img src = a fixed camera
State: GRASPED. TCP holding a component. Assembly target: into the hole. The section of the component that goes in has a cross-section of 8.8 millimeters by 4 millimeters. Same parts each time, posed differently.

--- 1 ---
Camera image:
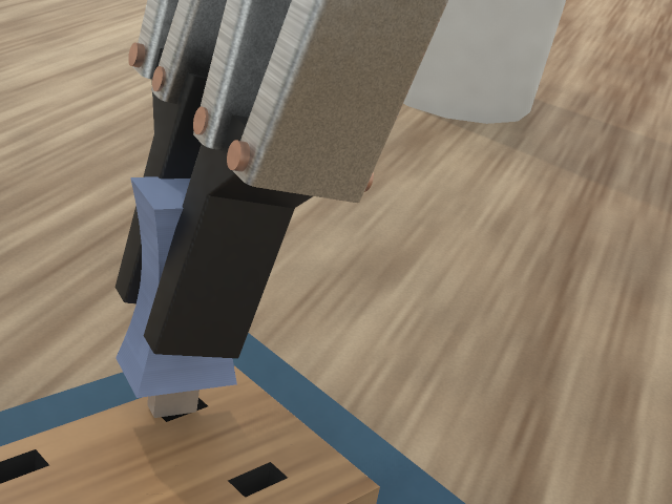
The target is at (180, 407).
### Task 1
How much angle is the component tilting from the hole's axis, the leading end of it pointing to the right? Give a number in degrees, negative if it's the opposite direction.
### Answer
0
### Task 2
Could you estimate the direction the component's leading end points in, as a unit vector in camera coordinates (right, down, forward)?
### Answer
[-0.16, 0.90, 0.41]

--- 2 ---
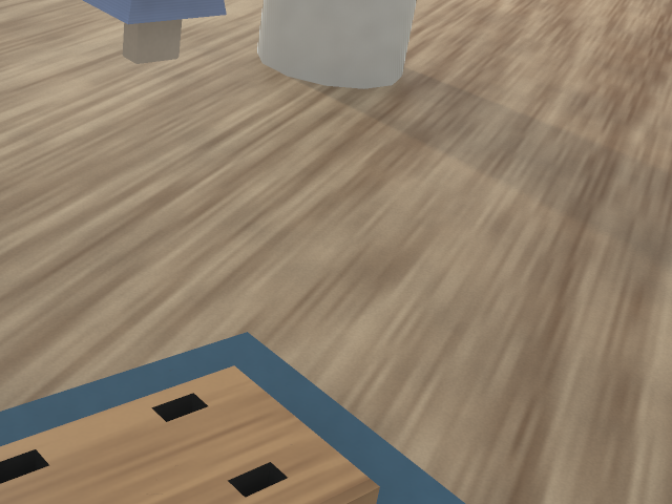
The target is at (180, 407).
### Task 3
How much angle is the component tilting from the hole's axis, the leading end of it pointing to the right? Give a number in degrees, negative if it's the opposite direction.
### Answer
0
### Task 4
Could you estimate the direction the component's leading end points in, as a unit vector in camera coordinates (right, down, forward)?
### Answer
[-0.15, 0.87, 0.46]

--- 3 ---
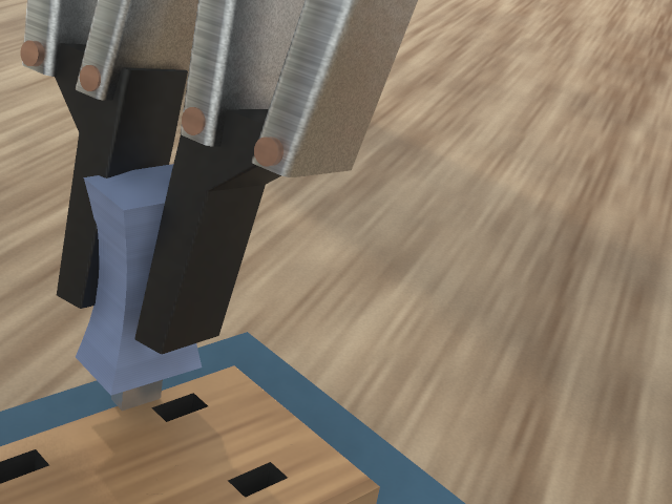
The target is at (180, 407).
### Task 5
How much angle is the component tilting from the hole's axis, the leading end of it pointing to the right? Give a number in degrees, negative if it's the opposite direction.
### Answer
0
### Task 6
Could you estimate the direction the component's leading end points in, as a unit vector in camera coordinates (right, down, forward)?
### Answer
[-0.16, 0.88, 0.44]

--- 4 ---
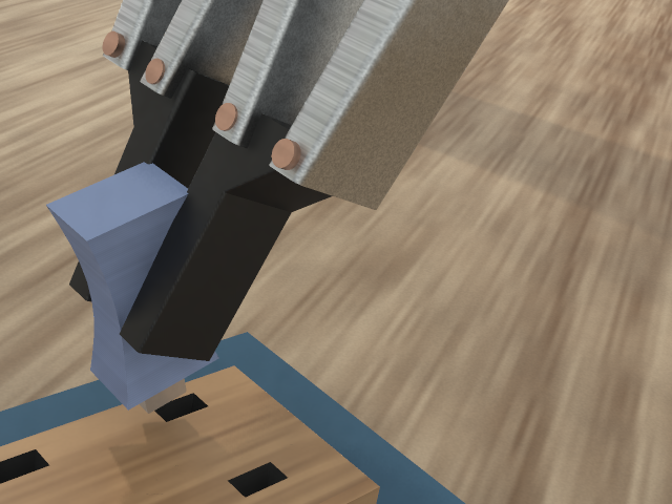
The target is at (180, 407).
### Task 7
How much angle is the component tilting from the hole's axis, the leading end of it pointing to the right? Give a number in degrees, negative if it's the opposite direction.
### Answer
12
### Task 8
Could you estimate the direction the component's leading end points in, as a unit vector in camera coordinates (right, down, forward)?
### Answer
[0.05, 0.80, 0.60]

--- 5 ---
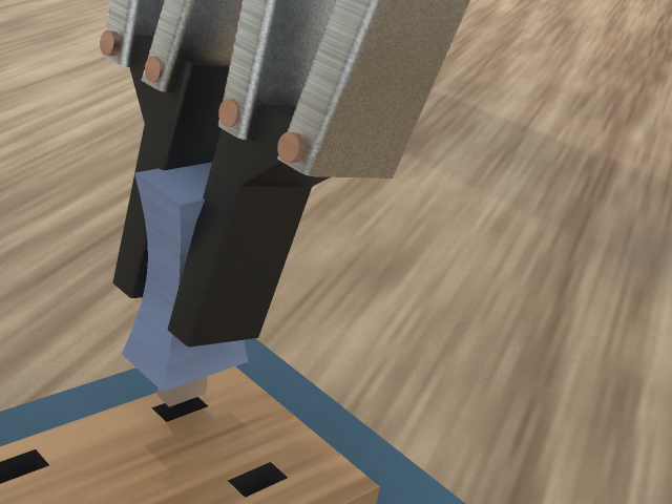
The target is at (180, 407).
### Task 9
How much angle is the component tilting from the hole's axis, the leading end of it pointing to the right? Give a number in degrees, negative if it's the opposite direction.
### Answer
0
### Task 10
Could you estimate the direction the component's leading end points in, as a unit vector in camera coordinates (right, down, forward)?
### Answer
[-0.16, 0.88, 0.44]

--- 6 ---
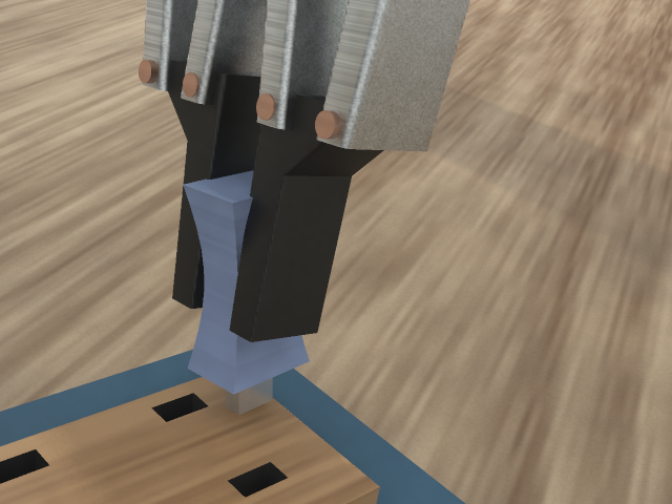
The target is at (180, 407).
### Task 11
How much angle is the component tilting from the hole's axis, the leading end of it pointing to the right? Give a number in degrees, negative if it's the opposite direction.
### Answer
7
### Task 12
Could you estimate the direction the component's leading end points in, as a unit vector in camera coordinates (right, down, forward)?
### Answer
[-0.03, 0.93, 0.35]

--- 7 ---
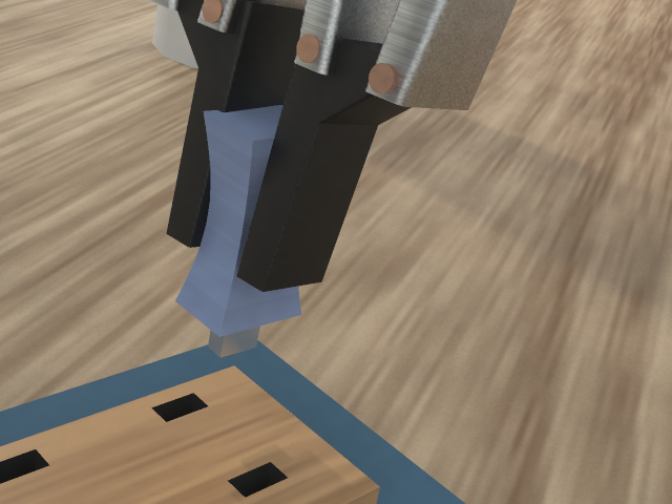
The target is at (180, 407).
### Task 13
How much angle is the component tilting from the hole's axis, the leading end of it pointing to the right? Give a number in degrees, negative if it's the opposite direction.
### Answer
-2
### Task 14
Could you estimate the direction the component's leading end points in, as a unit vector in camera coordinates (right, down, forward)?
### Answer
[-0.19, 0.89, 0.41]

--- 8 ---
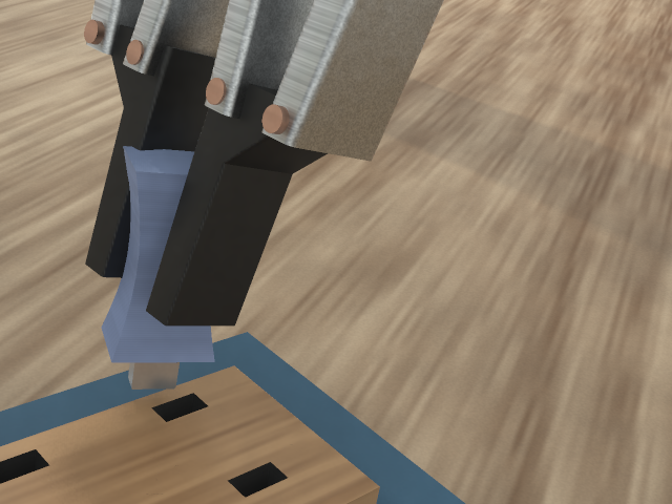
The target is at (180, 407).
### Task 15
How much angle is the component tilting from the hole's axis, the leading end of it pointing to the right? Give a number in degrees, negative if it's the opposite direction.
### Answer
-3
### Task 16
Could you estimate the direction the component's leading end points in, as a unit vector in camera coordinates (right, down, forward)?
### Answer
[-0.19, 0.92, 0.35]
